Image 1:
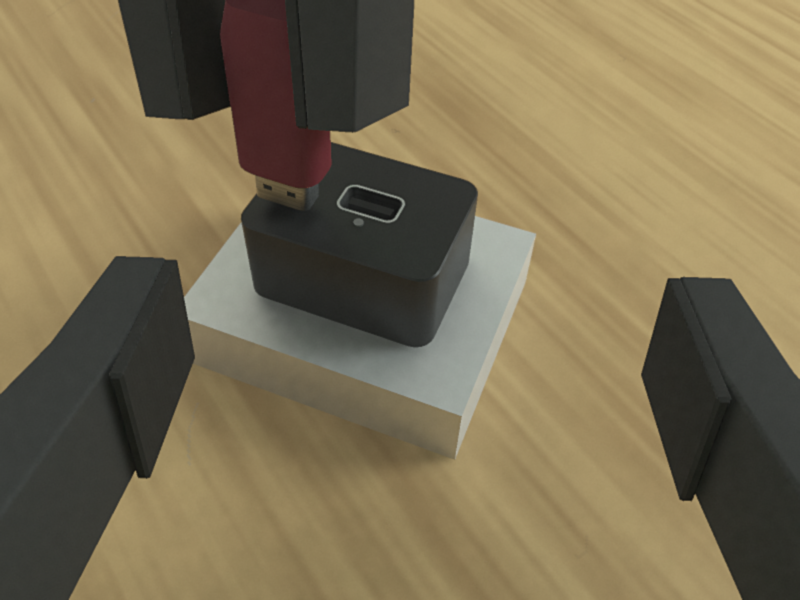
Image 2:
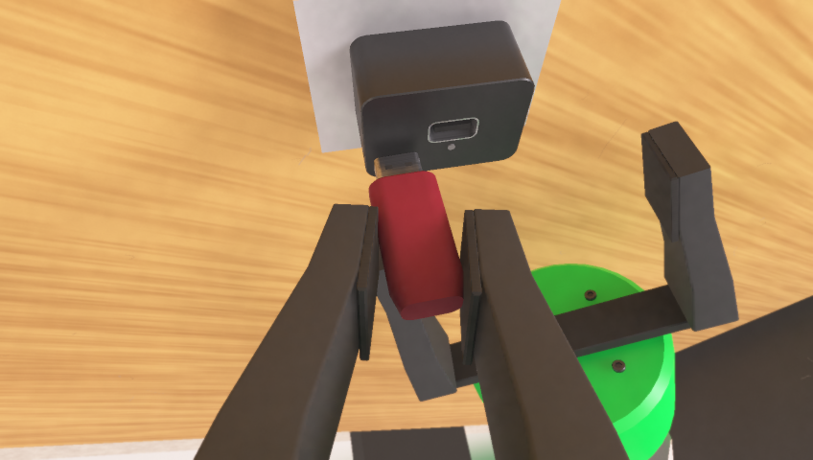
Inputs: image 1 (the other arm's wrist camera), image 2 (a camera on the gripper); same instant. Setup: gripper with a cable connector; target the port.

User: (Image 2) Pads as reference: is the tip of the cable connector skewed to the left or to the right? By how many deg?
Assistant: left, 14.0°
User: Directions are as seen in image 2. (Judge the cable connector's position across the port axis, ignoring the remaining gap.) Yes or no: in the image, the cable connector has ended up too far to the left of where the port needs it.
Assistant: Yes
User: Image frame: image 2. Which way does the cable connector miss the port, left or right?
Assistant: left
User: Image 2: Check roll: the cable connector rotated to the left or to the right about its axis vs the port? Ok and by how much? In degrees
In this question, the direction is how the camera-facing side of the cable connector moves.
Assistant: left, 0.4°
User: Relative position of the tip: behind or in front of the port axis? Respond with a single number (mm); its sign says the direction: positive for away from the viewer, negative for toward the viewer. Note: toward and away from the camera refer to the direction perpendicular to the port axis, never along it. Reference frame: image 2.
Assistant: 4
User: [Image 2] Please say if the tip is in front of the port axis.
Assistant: no
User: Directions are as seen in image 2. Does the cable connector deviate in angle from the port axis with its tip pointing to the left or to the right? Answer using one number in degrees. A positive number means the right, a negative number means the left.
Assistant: -1.4
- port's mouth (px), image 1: [370, 203]
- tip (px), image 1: [288, 195]
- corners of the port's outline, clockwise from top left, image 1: [350, 184], [405, 200], [392, 222], [336, 206]
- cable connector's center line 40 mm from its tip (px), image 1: [272, 12]
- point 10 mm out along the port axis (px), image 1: [370, 165]
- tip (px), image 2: [396, 162]
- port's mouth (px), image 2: [453, 130]
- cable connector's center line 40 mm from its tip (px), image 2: [430, 299]
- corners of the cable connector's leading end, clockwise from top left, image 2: [373, 157], [418, 150], [417, 166], [374, 173]
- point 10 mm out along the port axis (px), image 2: [462, 160]
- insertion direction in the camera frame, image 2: [-0.18, -0.84, 0.51]
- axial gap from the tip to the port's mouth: 2 mm
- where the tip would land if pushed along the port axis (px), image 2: [394, 154]
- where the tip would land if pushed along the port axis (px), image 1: [289, 203]
